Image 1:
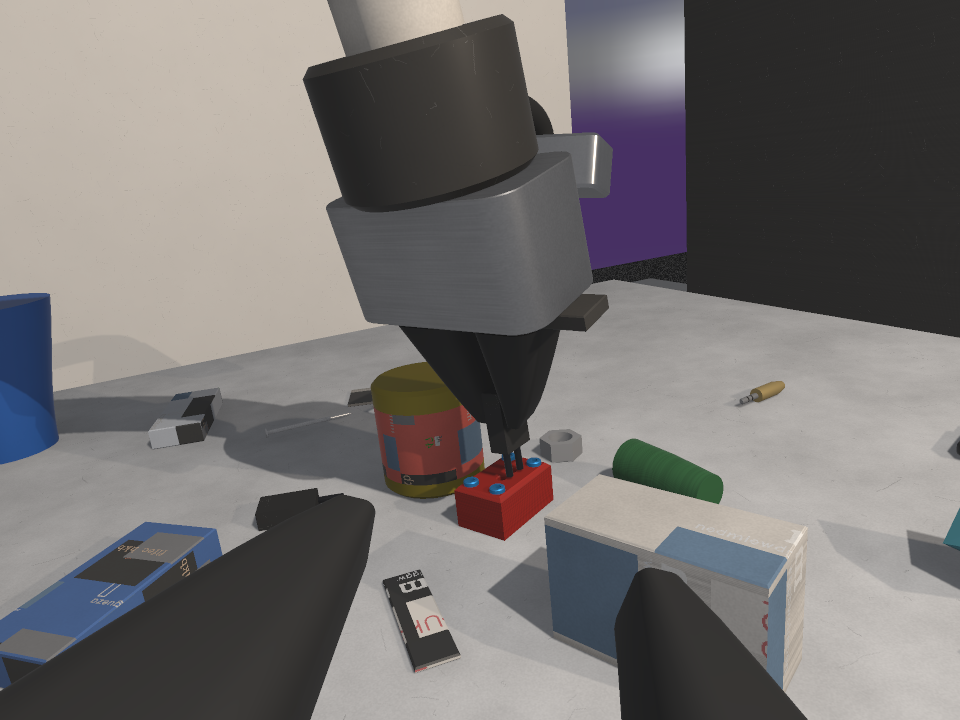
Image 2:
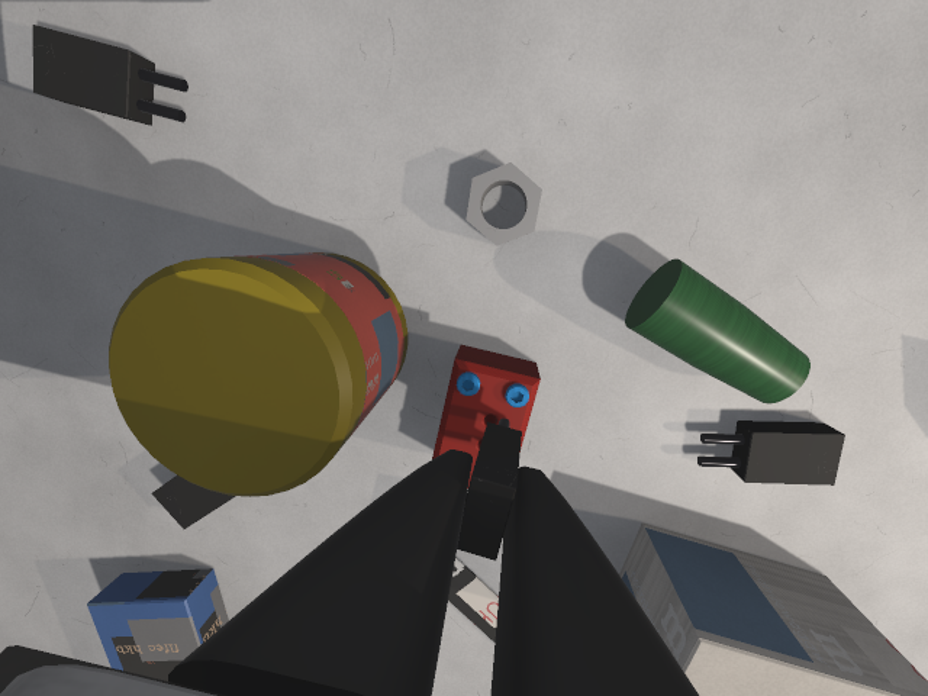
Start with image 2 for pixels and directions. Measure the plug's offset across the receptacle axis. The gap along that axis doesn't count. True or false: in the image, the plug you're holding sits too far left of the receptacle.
False

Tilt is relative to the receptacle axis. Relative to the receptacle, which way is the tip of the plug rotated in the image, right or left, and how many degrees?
Right, 4 degrees

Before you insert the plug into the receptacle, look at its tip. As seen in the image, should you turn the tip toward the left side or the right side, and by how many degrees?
The left side, 4 degrees

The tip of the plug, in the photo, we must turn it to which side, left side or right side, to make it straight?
left
